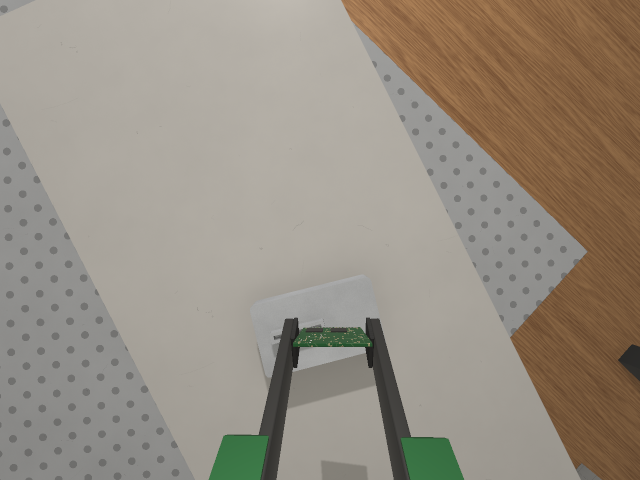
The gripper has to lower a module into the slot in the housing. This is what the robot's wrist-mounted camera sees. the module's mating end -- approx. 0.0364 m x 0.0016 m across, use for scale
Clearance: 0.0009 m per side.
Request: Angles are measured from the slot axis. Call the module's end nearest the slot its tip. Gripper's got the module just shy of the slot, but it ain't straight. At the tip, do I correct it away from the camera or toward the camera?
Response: Toward
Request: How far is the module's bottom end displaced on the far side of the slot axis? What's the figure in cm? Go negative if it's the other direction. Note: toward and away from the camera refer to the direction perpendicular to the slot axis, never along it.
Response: -1.44
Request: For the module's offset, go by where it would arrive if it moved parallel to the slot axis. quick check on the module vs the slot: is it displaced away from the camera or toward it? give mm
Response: toward the camera, 14.4 mm
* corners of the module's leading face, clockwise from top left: [303, 327], [360, 327], [360, 329], [303, 329]
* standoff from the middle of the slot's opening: 3.86 cm
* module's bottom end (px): [331, 328]
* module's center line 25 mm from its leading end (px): [332, 335]
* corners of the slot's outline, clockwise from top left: [273, 336], [320, 324], [321, 328], [274, 340]
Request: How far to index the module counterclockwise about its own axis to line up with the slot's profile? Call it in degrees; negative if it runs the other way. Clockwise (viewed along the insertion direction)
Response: +13.0
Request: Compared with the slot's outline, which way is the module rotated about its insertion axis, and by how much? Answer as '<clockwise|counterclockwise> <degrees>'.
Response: clockwise 13.0
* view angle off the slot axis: 19.2°
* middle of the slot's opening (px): [297, 332]
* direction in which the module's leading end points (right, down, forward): [0.05, 0.18, 0.98]
